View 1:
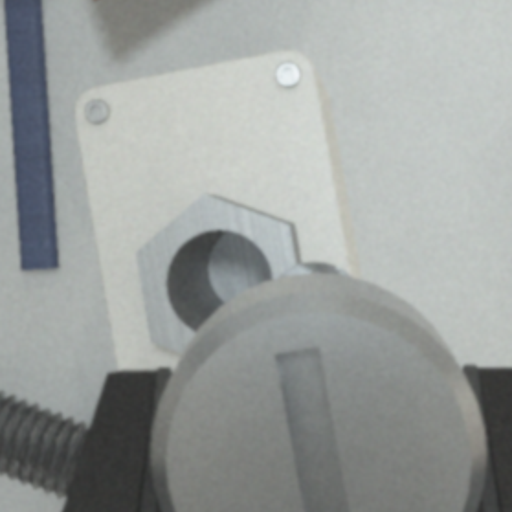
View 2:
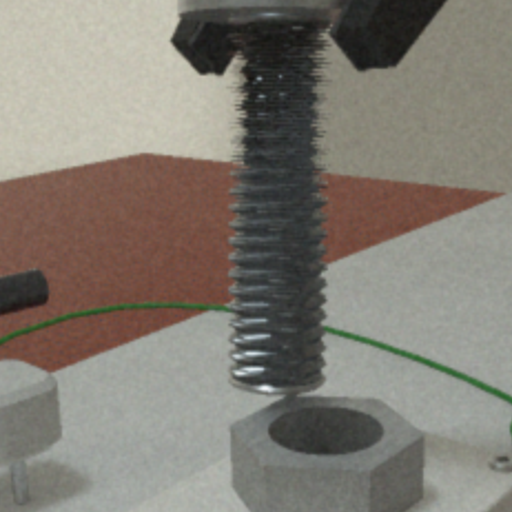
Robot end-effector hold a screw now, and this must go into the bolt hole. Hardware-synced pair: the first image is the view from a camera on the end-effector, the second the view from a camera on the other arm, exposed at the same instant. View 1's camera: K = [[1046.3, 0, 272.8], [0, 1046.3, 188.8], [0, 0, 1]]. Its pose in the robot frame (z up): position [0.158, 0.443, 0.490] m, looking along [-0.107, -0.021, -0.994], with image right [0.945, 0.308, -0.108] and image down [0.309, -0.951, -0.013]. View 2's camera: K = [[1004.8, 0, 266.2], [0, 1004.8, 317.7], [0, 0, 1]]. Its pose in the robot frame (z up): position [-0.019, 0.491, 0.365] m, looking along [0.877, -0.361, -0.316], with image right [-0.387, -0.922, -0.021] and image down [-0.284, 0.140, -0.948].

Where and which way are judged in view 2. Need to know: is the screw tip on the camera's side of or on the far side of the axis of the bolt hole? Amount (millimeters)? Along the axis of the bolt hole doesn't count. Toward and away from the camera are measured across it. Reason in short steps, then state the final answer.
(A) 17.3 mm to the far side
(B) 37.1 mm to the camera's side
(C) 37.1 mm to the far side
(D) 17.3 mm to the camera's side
Tip at [276, 382], bolt hole at [325, 429]
Gap along the axis ≈ 2.3 mm
Pushed straight in, it lands at [276, 393]
Its miss has a component of 36.4 px away from the camera
Scale that way ≈ 2.11 px/mm
Offset = 36.4 / 2.11 = 17.3 mm
Final answer: A

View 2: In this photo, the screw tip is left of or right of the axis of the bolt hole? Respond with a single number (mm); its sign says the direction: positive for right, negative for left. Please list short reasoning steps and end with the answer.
Tip at [276, 382], bolt hole at [325, 429]
Gap along the axis ≈ 2.3 mm
Pushed straight in, it lands at [276, 393]
Its miss has a component of 48.6 px left
Scale that way ≈ 5.22 px/mm
Offset = 48.6 / 5.22 = 9.3 mm
Final answer: -9.3

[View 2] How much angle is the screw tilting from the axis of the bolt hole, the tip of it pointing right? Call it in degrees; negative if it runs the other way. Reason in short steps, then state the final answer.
Tip at [276, 382]
50 mm back along its center line: [279, 127]
If it were straight, that would be at [271, 130]
The difference has a component of 6.7 px right
At about 5.36 px/mm, that's 6.7 / 5.36 = 1.2 mm
Its rear end leans asin(1.2 / 50) = 1° that way, so its tip points left
Final answer: -1

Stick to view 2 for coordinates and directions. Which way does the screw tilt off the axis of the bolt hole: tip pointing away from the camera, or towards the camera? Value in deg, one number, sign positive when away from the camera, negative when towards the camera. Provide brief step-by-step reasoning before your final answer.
If it were straight, the screw would be seen about 68° from end-on
It's seen about 75° from end-on
Its rear end leans 75 - 68 = 7° away from the camera, so its tip points towards the camera
Final answer: -7
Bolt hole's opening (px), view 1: [219, 283]
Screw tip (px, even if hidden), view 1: [315, 310]
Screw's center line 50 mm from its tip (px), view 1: [316, 379]
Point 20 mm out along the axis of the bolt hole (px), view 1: [201, 292]
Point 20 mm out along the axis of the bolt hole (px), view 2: [325, 326]
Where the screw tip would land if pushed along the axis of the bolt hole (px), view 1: [316, 309]

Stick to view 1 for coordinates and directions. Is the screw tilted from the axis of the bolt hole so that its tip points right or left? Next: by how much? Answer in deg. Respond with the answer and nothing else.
Left, 4 degrees

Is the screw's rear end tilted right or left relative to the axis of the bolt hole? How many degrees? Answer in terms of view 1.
Right, 4 degrees
